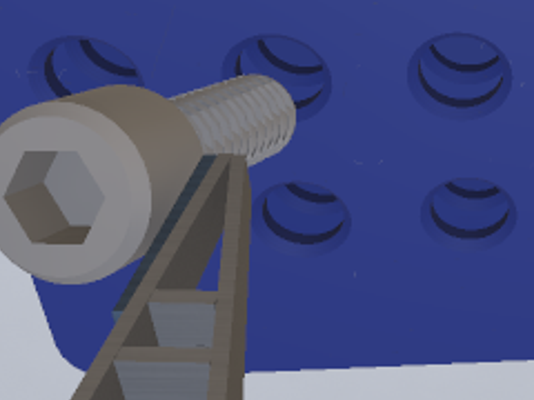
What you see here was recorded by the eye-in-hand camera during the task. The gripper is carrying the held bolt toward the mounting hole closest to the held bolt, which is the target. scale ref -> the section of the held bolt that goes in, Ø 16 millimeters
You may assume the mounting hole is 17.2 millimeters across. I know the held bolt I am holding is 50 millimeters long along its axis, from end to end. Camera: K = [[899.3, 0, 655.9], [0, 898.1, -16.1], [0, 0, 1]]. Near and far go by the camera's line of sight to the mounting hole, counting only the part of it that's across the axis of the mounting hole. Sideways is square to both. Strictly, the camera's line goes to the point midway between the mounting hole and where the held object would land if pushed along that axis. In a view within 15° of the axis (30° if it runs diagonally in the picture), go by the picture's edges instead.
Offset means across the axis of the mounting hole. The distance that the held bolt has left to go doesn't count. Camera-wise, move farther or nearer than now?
Farther
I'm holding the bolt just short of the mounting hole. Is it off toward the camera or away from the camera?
It's off toward the camera.
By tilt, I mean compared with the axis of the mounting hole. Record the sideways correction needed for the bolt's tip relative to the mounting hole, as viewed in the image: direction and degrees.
Left, 21°
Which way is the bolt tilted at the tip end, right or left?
Right
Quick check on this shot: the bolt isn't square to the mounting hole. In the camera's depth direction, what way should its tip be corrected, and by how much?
Toward the camera, 14°
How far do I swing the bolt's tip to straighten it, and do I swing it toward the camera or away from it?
14°, toward the camera
